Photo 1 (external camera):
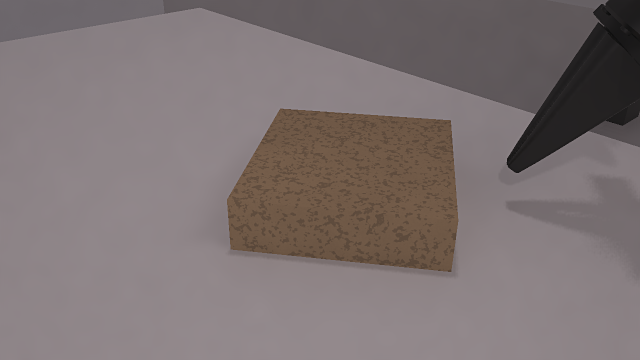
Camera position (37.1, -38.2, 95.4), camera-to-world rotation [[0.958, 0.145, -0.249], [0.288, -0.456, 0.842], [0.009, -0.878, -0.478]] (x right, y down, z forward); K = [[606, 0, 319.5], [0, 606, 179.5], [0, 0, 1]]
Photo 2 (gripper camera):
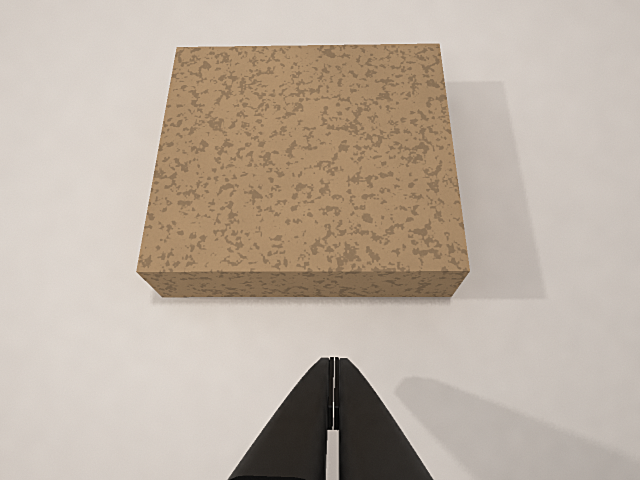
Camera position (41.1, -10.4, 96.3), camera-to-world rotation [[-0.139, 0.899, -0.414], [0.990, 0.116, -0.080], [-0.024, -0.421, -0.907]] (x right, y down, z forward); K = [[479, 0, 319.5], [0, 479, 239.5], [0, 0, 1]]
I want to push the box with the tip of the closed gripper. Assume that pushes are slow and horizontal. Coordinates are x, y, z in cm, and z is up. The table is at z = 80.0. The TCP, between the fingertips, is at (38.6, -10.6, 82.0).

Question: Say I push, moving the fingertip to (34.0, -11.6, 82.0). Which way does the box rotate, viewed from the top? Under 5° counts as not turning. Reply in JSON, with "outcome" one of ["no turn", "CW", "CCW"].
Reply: {"outcome": "no turn"}
